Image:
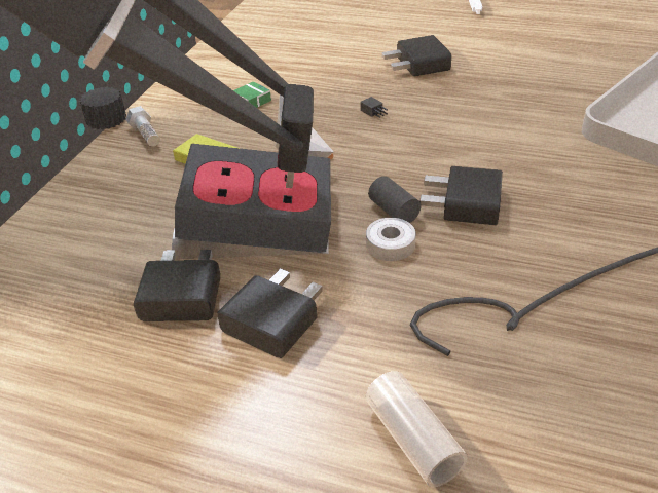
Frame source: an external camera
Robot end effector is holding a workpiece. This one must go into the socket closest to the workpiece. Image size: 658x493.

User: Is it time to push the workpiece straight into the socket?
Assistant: Yes. It's lined up and straight, so guide it straight in.
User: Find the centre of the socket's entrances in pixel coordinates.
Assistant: [288, 188]
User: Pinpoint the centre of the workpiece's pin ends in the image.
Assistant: [289, 174]
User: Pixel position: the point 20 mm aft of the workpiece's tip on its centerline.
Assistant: [293, 146]
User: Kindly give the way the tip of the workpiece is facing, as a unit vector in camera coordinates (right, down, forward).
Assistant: [-0.13, 0.76, 0.64]
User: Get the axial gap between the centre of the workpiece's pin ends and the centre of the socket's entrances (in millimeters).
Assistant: 10.2
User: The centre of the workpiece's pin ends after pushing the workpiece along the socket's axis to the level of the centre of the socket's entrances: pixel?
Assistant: [288, 188]
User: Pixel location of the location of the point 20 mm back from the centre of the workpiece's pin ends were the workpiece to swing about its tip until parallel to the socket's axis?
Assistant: [293, 146]
